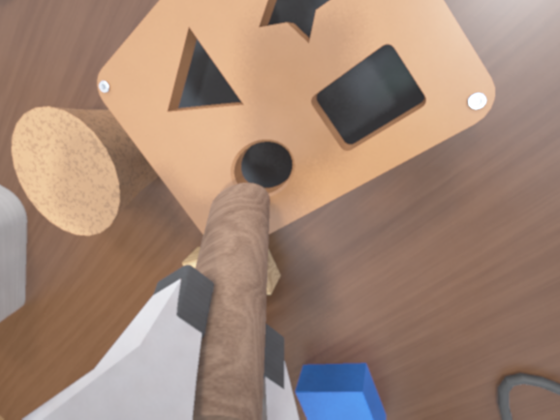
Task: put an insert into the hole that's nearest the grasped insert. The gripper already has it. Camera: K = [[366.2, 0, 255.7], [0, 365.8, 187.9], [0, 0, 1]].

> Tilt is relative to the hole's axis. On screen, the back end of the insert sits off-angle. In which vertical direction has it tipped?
Down

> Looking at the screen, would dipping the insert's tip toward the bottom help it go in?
Yes

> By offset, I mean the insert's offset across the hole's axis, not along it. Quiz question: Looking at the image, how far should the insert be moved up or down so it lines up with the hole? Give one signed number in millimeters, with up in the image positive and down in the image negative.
+10.4 mm

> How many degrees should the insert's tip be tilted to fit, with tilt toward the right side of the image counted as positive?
17°

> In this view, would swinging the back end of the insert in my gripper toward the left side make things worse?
No

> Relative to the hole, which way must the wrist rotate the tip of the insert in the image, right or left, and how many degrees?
Right, 17 degrees

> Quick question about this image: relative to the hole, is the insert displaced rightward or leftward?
It's displaced leftward.
